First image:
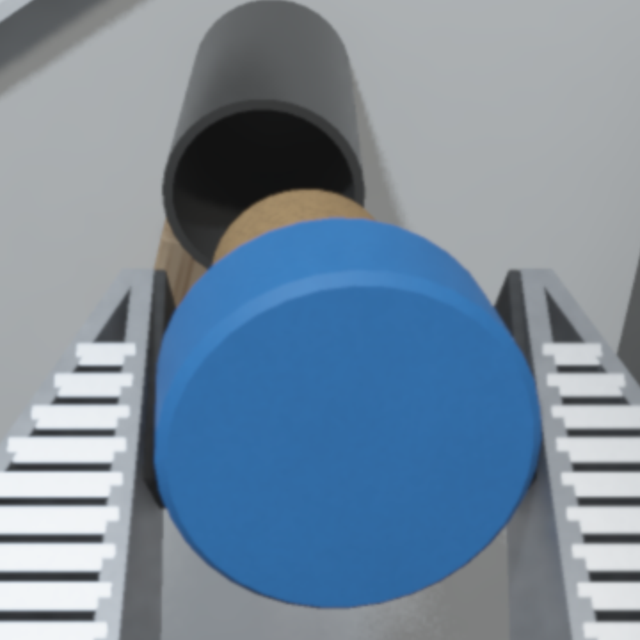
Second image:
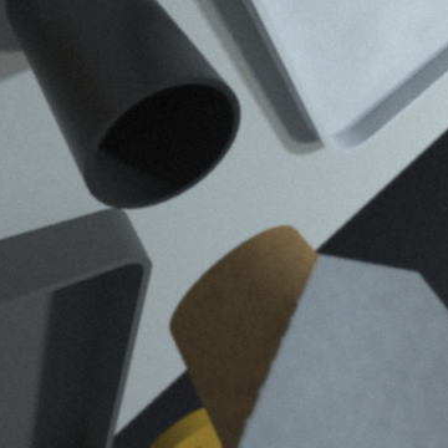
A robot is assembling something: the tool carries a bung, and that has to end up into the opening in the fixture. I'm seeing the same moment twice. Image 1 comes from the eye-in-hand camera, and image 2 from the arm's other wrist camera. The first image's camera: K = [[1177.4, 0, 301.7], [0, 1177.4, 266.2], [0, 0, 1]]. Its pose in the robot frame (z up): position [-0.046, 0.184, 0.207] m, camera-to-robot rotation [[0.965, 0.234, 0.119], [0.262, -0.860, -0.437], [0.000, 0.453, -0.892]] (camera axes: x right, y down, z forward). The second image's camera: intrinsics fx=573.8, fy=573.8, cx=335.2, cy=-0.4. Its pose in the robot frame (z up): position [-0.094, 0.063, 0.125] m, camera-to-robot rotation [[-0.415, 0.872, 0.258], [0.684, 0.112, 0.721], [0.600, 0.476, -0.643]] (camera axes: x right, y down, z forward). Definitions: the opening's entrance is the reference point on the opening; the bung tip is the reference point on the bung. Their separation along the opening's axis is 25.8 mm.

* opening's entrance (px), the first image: (263, 196)
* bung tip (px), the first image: (304, 278)
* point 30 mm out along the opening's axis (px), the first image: (256, 297)
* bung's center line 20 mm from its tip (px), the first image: (324, 351)
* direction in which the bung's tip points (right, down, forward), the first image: [-0.11, -0.38, 0.92]
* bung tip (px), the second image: (238, 281)
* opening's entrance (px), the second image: (168, 144)
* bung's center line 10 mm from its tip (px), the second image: (276, 339)
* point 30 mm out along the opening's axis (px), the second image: (256, 279)
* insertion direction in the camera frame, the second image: [-0.60, -0.48, 0.64]
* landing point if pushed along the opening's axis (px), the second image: (167, 167)
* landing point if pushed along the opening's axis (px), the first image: (303, 193)
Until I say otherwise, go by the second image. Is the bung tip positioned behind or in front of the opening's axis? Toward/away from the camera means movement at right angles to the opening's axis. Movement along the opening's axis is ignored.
behind
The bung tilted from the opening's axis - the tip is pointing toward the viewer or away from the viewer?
toward
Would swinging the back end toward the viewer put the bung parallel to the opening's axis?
yes
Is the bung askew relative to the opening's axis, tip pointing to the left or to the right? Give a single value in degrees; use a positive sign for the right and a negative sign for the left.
-1.3
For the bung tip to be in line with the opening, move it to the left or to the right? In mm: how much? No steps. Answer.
right, 2.2 mm
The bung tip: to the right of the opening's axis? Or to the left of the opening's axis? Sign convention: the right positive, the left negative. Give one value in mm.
-2.2
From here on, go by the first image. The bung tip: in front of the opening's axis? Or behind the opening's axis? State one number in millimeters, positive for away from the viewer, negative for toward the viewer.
-0.6
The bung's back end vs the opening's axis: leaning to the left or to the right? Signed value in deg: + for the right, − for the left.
5.9
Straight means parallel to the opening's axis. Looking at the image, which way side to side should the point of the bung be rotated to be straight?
Right
